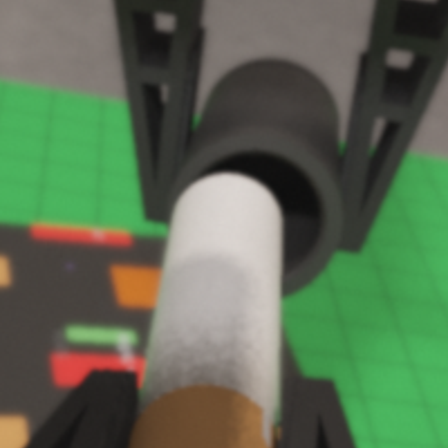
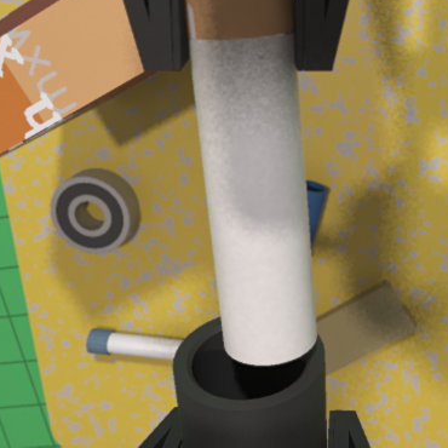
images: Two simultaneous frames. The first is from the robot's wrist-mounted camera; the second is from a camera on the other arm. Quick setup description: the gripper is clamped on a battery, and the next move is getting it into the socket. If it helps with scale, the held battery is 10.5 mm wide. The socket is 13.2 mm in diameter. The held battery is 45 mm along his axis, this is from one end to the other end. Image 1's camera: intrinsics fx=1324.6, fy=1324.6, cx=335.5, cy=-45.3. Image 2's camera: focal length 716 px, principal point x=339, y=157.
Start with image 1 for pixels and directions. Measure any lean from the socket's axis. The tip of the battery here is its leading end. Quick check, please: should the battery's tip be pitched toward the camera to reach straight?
No
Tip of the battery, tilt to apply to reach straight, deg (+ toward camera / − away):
-6.5°
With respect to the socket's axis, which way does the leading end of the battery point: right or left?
Left
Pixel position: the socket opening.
x=254, y=219
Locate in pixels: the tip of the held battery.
x=227, y=223
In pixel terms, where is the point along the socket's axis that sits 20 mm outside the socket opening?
x=240, y=302
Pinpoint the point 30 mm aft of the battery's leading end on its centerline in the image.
x=208, y=407
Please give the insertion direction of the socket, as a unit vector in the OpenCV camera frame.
[0.00, -0.15, 0.99]
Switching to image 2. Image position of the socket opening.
x=249, y=355
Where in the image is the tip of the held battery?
x=271, y=341
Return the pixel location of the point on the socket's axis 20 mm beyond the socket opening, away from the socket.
x=238, y=200
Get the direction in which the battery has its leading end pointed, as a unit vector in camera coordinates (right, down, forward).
[0.06, 0.95, 0.30]
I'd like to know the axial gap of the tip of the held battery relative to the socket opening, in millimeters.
2.0 mm
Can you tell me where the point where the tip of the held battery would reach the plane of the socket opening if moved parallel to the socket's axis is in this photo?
x=271, y=355
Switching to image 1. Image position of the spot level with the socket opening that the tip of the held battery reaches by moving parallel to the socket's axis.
x=228, y=216
